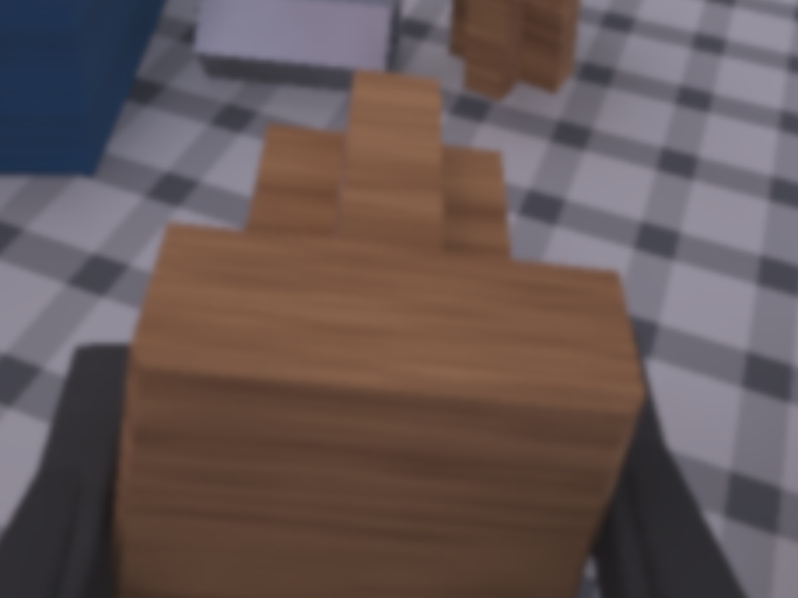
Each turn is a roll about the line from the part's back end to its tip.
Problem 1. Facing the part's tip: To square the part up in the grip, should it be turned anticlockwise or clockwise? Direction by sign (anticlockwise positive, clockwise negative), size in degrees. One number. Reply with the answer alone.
-8

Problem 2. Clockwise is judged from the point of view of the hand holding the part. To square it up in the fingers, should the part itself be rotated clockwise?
No

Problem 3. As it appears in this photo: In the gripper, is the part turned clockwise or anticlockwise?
Clockwise

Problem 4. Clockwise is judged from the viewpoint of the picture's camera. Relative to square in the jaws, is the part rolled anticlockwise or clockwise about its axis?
Clockwise
